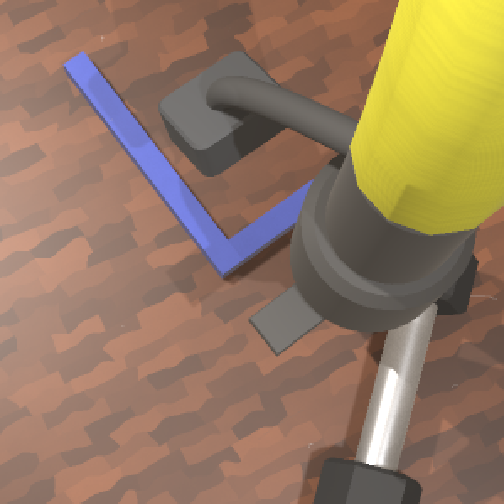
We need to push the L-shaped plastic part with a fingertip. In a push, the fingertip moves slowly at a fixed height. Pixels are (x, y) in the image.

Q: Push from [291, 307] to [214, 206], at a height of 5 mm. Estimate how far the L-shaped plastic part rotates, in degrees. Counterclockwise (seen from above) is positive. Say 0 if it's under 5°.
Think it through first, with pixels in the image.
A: In the image, it goes mostly up.
The center of mass is at [193, 180].
The push's line passes through the center of mass.
Pushing up, through the center of mass, slides it with almost no turn.
Answer: 0
